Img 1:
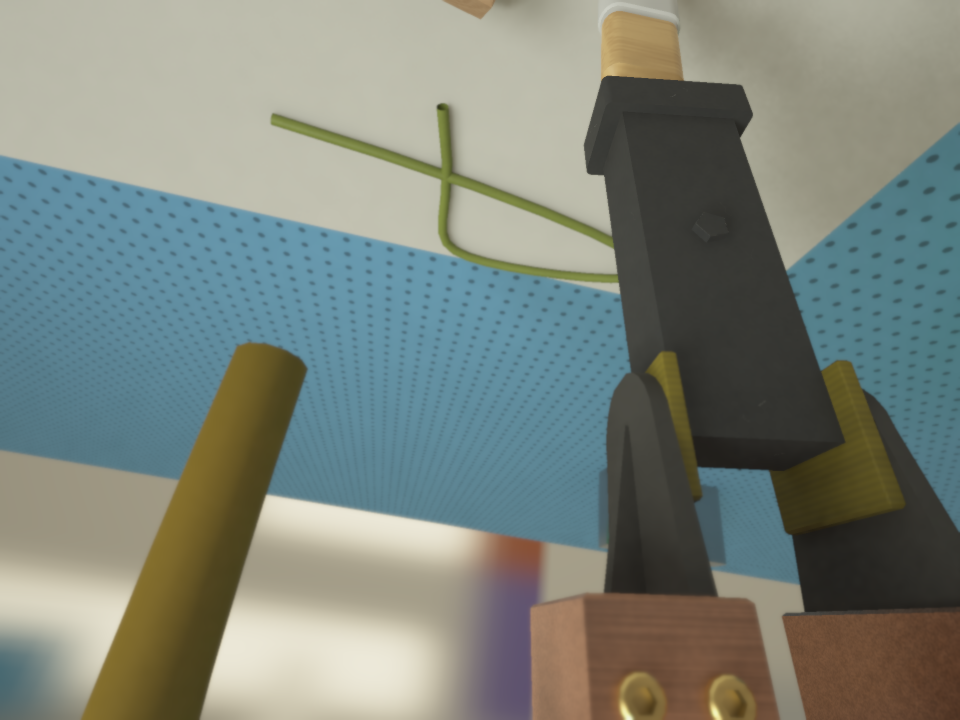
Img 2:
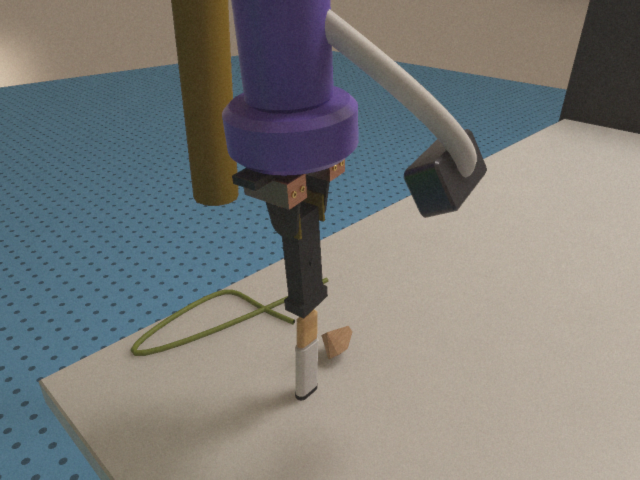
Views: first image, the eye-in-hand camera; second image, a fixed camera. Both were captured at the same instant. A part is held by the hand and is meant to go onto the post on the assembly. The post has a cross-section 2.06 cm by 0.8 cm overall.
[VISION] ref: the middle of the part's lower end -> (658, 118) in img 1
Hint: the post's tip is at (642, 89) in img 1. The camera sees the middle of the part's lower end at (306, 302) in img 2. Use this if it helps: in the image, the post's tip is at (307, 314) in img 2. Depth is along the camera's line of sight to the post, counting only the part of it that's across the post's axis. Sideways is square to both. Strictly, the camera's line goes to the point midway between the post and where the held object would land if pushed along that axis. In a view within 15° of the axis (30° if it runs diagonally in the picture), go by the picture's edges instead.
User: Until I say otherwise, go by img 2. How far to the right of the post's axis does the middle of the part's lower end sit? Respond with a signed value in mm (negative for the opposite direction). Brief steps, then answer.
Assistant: Leading end at (306, 302), post at (307, 314)
Gap along the axis ≈ 13.1 mm
Pushed straight on, it lands at (306, 316)
Its miss has a component of 0.5 px left
Scale that way ≈ 1.31 px/mm
Offset = 0.5 / 1.31 = 0.4 mm
=> -0.4

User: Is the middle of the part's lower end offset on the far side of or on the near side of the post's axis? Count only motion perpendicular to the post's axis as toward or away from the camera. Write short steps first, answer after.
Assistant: Img 2: leading end at (306, 302), post at (307, 314)
Img 1: leading end at (658, 118), post at (642, 89)
Let g be the gap along the axis, d the offset away from img 2's camera, and s the offset to the right in img 2
s ≈ -0.4 mm
In img 2 it looks 8.5 mm out along the axis: 0.79 g + 0.61 d = 8.5
In img 1 it looks 3.0 mm across the axis (right is positive): -0.97 d - 0.25 s = 3.0
Solving: g = 13.1 mm, d = -3.0 mm
=> Near side

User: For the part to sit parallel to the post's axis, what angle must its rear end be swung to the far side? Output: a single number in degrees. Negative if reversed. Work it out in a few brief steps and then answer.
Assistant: Leading end at (306, 302)
50 mm back along its center line: (302, 247)
If it were straight, that would be at (307, 244)
The difference has a component of 2.6 px to the near side
At about 0.72 px/mm, that's 2.6 / 0.72 = 3.6 mm
Its rear end leans asin(3.6 / 50) = 4° that way, so its leading end points to the far side
=> 4

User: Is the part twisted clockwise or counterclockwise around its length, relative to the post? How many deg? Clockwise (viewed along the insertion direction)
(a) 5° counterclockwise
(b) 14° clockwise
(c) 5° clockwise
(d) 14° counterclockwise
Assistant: a

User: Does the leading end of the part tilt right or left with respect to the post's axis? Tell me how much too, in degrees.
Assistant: Right, 4°

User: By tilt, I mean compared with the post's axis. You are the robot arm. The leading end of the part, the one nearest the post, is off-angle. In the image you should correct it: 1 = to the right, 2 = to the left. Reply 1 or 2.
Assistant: 2

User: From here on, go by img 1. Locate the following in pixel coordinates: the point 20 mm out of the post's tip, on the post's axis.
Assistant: (646, 141)

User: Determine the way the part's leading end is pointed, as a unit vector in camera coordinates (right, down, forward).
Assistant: [0.03, -0.88, 0.48]

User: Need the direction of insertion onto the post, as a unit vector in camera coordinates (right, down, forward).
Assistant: [0.13, -0.86, 0.49]

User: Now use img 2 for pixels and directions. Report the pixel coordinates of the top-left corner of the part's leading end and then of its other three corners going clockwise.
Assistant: (284, 309), (309, 287), (328, 295), (303, 319)

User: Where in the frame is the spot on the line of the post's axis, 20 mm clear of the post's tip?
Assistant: (307, 292)

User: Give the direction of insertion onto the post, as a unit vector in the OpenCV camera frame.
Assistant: [-0.02, 0.87, 0.49]

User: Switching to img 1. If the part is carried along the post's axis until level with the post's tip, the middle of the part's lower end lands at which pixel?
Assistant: (655, 84)
